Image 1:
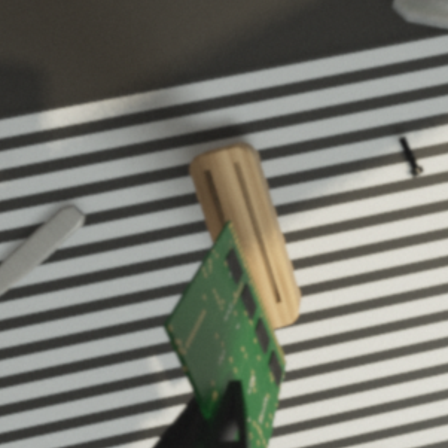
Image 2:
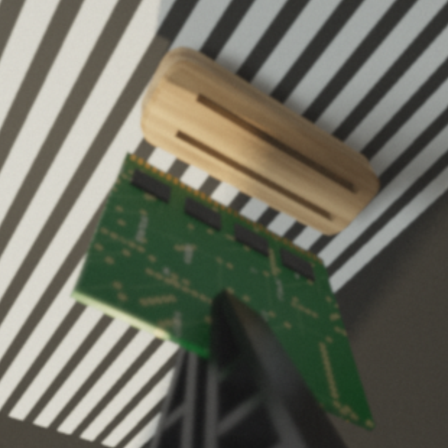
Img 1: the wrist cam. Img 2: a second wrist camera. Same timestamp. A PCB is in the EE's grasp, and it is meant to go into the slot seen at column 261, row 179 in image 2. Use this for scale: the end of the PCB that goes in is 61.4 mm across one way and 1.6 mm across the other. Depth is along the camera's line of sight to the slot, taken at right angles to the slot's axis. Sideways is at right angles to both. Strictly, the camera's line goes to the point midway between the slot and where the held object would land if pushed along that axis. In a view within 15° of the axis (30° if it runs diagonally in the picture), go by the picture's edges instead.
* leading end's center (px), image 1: (258, 294)
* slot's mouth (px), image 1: (258, 233)
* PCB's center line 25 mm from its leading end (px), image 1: (243, 334)
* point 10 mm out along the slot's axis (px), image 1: (254, 240)
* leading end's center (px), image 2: (229, 210)
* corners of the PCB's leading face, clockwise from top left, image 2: (130, 152), (320, 257), (316, 261), (128, 157)
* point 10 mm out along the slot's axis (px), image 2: (266, 196)
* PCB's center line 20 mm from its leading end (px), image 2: (231, 245)
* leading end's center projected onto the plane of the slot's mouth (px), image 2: (219, 157)
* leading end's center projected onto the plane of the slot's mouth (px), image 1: (269, 268)

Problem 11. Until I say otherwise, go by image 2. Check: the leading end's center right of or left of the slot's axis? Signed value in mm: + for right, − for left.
-11.1

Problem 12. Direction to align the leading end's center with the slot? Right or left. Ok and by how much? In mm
11.1 mm right

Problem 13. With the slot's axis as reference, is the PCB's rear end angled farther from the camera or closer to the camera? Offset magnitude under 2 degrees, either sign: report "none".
closer

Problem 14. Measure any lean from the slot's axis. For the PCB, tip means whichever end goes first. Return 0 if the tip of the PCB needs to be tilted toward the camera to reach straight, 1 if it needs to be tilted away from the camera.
0

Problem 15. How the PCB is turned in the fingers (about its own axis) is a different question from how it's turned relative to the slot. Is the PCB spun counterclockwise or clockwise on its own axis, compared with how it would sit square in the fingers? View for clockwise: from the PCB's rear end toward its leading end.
counterclockwise

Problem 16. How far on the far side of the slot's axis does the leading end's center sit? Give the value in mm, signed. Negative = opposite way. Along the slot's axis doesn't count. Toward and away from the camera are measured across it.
-11.2

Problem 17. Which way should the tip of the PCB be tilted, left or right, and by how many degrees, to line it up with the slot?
Left, 3 degrees

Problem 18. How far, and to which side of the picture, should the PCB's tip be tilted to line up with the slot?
3° to the left
